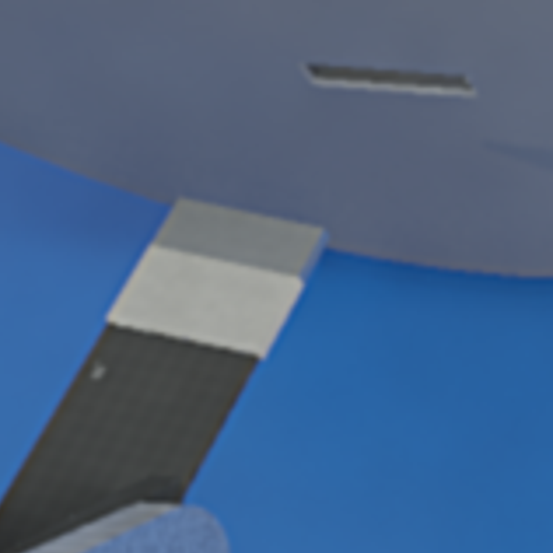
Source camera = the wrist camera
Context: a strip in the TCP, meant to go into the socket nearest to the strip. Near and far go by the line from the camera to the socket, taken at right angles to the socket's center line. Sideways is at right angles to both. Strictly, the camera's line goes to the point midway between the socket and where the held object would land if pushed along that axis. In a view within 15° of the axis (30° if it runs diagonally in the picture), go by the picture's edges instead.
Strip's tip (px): (254, 217)
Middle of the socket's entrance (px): (387, 80)
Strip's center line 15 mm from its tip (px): (146, 405)
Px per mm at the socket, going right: 15.0
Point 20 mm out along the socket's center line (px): (300, 320)
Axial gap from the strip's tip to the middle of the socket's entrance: 12 mm
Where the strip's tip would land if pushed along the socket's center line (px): (311, 71)
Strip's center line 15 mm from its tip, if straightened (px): (179, 410)
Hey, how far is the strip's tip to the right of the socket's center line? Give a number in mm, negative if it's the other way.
-5
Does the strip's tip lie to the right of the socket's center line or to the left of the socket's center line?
Left
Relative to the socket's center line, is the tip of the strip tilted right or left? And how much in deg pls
7.4° right
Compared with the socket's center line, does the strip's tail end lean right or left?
Left
